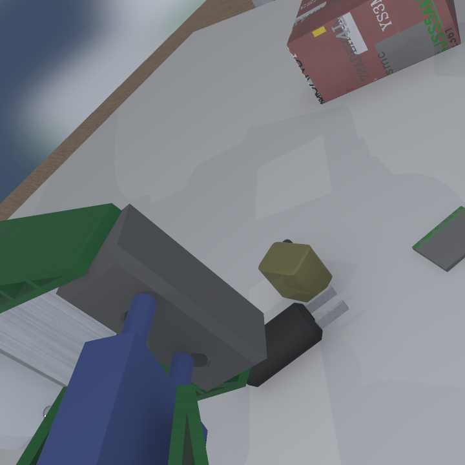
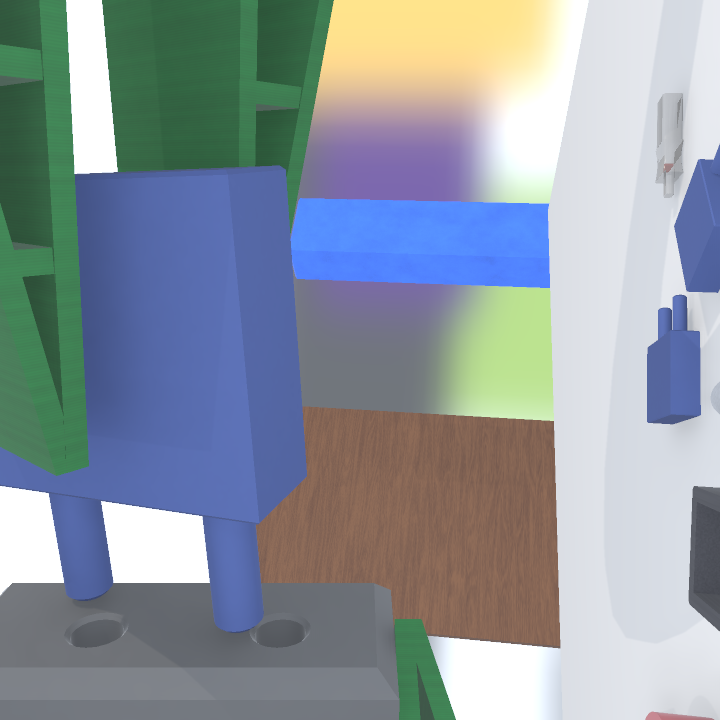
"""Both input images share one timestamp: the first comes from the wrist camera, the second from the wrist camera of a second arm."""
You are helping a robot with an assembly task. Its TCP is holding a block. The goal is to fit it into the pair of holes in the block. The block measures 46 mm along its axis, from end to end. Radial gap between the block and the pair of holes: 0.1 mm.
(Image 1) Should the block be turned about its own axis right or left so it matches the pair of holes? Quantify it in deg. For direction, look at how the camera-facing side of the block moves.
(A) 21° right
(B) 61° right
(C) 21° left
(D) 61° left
C
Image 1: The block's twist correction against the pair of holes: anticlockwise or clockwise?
The twist correction is anticlockwise.
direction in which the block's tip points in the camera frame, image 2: [0.04, 0.96, 0.27]
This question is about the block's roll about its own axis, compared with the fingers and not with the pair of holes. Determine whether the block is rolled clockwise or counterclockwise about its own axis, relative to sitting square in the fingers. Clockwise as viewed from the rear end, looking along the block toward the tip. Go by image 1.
counterclockwise
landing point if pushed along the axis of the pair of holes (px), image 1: (165, 327)
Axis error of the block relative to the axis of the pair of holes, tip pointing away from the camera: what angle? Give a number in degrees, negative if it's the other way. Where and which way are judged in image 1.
-1
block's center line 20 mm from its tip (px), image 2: (139, 435)
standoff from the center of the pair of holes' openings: 0.09 cm
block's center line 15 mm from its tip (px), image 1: (151, 389)
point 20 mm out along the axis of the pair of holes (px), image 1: (156, 422)
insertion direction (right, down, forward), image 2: [0.00, 0.98, 0.22]
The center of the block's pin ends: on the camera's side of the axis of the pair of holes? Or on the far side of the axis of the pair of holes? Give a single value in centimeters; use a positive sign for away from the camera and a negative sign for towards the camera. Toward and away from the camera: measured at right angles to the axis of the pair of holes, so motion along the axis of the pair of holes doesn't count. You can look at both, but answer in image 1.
-0.47
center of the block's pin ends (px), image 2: (162, 605)
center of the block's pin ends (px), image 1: (165, 330)
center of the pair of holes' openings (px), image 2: (188, 629)
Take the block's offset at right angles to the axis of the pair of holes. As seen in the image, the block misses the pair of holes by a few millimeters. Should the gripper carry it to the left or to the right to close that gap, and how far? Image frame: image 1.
To the right, 0.8 mm
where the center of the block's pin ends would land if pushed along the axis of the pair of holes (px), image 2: (162, 613)
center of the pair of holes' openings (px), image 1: (167, 341)
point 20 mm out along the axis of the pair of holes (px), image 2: (178, 450)
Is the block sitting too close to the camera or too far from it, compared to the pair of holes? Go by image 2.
Too far
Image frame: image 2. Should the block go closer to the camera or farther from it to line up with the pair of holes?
Closer
